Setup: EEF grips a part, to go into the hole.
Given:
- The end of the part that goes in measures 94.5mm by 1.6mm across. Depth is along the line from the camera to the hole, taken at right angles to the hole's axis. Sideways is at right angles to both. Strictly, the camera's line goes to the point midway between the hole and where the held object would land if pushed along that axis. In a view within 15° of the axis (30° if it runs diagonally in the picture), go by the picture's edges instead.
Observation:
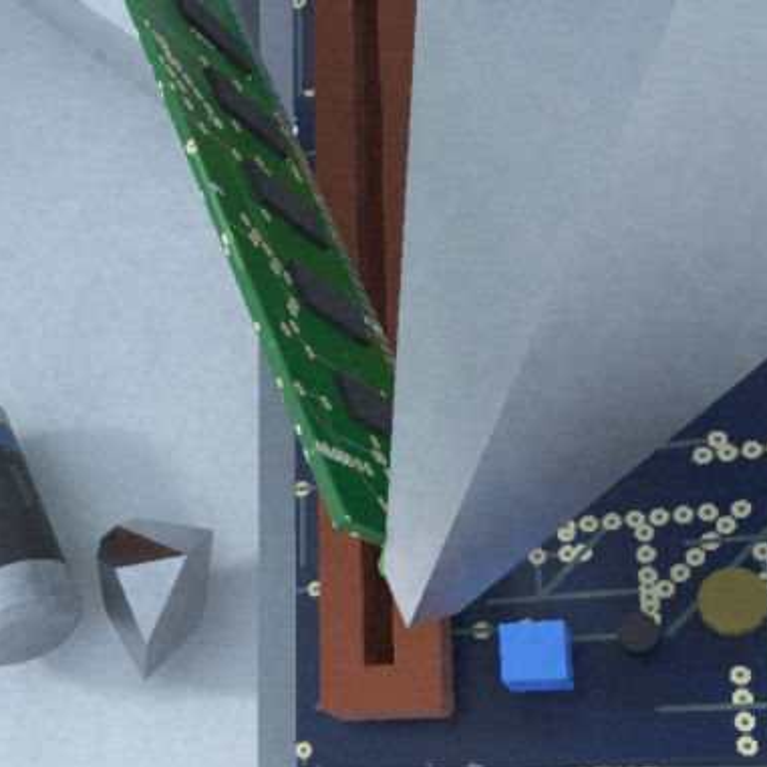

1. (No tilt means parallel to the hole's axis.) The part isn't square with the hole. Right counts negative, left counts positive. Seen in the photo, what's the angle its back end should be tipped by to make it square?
-13°

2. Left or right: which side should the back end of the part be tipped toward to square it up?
Right

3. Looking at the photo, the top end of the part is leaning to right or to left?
left

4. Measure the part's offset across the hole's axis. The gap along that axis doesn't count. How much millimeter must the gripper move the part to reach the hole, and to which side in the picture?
1.2 mm to the right

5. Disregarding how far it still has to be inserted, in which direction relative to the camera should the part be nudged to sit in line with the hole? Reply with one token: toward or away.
toward

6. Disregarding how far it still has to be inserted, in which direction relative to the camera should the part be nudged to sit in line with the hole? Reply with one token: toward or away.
toward

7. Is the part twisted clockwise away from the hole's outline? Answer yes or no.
No

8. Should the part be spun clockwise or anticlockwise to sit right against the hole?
clockwise
